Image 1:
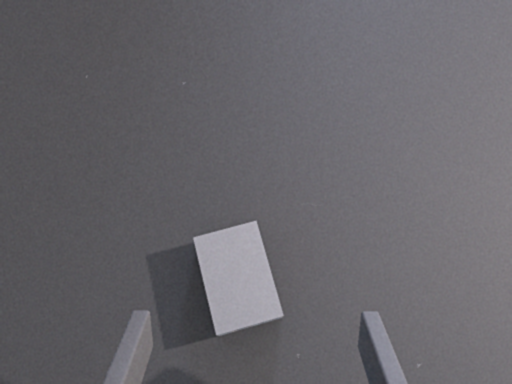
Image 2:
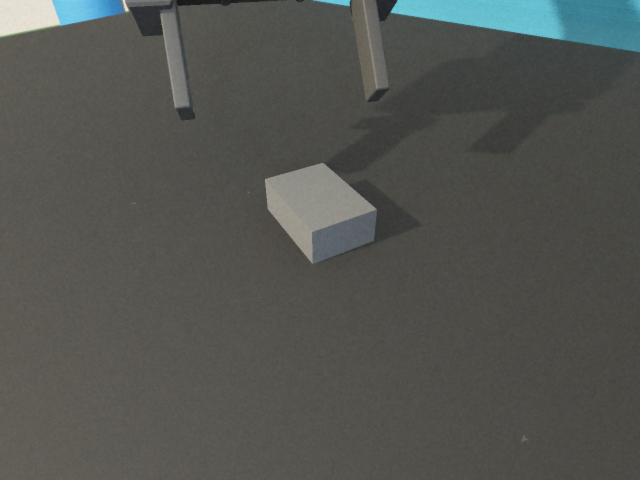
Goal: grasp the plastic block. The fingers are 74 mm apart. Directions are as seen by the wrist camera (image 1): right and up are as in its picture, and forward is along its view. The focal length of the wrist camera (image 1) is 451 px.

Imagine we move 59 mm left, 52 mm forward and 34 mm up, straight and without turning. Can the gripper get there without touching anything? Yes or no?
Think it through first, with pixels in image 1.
Path of the gripper's tip: (255, 328) to (130, 222)
Height above the table: 46 mm to 8 mm
After 58 mm, a finger hits the plastic block at (261, 266).
Answer: No

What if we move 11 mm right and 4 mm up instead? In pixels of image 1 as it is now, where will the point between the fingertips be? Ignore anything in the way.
(286, 317)
